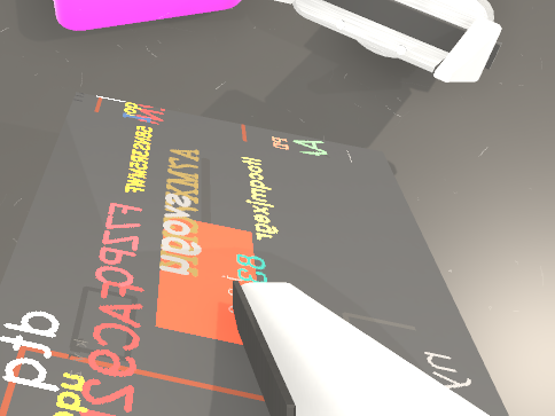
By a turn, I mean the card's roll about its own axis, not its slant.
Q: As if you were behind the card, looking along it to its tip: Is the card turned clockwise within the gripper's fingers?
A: Yes
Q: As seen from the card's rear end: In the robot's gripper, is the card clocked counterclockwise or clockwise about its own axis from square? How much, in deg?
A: 9° clockwise
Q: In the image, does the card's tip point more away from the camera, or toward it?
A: Away
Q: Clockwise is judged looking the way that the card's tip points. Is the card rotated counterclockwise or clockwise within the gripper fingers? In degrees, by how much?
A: 9° clockwise
